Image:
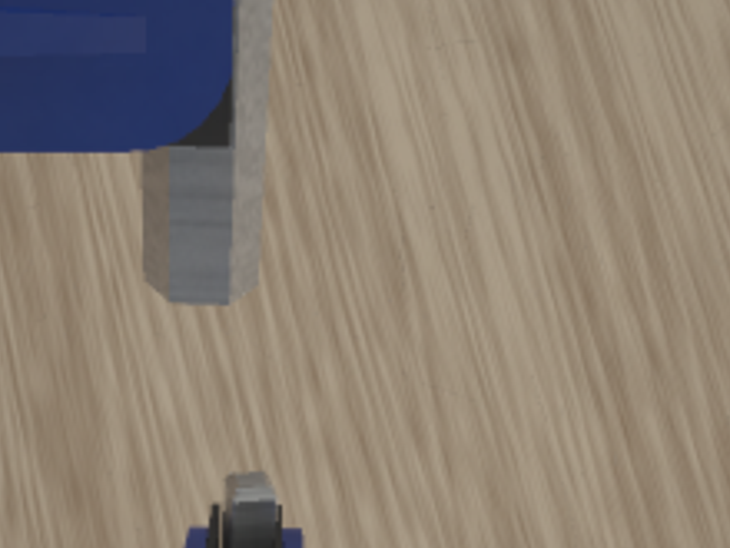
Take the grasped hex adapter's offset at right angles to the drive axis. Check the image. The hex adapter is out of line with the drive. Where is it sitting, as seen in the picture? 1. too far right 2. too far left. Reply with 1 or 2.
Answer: 2
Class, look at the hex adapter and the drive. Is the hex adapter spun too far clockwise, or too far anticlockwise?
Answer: clockwise
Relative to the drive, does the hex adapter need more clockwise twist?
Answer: No.
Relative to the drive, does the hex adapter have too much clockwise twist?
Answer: Yes.
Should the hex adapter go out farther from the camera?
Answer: Yes
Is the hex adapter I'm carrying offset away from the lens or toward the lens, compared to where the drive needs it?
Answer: It's offset toward the lens.
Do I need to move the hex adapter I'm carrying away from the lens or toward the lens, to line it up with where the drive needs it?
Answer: I need to move it away from the lens.
